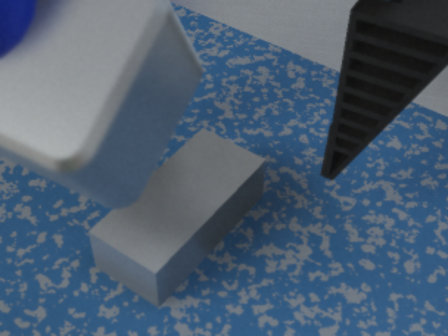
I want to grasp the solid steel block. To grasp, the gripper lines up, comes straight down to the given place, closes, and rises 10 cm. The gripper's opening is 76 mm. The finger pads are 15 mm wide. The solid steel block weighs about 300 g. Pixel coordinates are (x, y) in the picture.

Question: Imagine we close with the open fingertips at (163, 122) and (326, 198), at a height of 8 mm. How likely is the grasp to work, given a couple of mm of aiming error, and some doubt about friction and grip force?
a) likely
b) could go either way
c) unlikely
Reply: b
